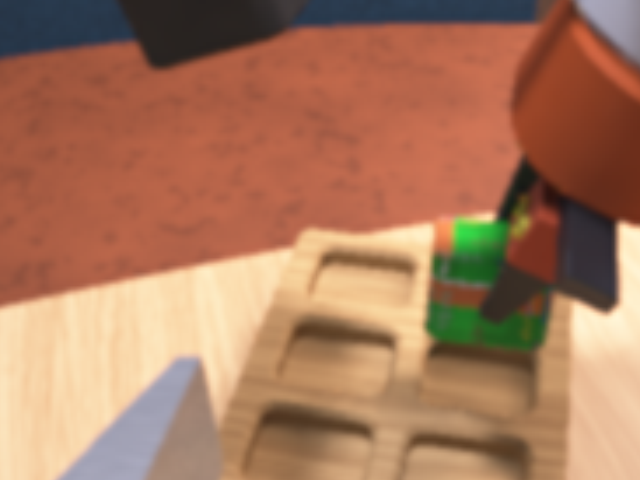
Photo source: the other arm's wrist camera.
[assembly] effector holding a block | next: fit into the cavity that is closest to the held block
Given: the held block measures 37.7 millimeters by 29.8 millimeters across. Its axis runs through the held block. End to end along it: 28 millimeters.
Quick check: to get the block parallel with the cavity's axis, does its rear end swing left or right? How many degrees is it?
Left, 1°
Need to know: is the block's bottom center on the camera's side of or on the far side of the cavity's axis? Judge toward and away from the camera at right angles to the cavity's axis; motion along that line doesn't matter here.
Camera's side
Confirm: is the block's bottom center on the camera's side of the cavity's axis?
Yes
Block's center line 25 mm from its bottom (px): (495, 250)
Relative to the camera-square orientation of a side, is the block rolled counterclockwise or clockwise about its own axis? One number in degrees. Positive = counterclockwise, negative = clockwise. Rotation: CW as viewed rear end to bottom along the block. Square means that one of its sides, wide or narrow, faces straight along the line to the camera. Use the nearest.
5
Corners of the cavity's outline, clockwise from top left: (429, 334), (536, 349), (531, 415), (416, 399)
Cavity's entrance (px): (478, 373)
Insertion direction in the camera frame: [-0.04, 0.71, 0.71]
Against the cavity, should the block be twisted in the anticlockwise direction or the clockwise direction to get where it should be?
clockwise
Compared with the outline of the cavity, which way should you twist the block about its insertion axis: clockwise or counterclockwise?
Twist it clockwise.
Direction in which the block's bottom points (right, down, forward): [-0.09, 0.85, 0.52]
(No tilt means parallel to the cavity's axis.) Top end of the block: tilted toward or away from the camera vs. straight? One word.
away
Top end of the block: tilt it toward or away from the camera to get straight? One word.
toward
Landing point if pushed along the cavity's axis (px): (476, 379)
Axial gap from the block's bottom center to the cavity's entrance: 27 mm
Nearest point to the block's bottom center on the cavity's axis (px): (486, 316)
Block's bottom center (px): (484, 321)
